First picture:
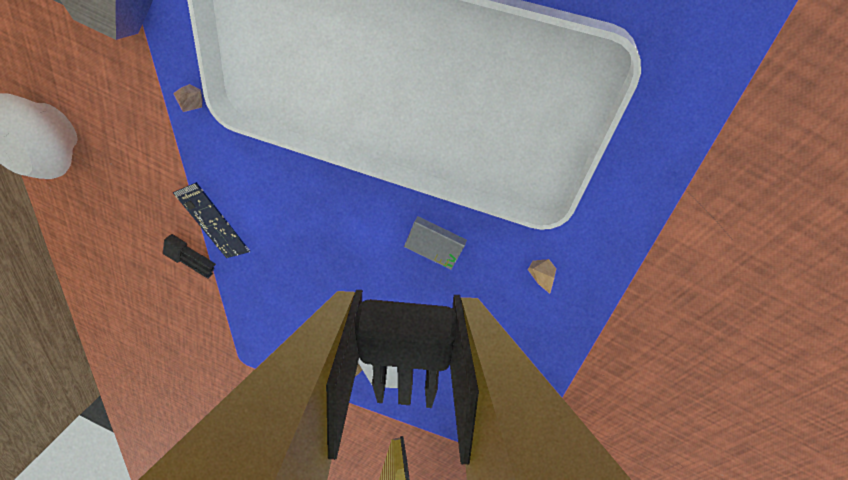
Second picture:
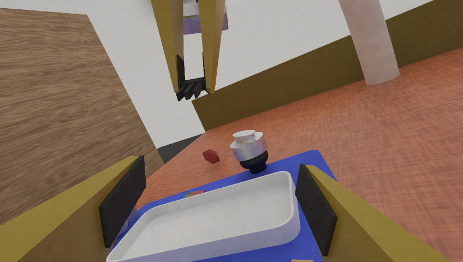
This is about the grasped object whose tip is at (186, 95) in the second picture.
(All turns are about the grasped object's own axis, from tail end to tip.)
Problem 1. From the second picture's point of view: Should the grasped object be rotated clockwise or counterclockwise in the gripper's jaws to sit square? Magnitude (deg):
4° clockwise

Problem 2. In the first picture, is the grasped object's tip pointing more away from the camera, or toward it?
Away

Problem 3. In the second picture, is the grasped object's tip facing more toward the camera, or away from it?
Toward

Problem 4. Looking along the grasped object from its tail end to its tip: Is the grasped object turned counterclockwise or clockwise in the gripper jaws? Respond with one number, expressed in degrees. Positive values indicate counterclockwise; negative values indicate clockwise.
-4

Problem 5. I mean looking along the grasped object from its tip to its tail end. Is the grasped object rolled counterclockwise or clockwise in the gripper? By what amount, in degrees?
4° counterclockwise
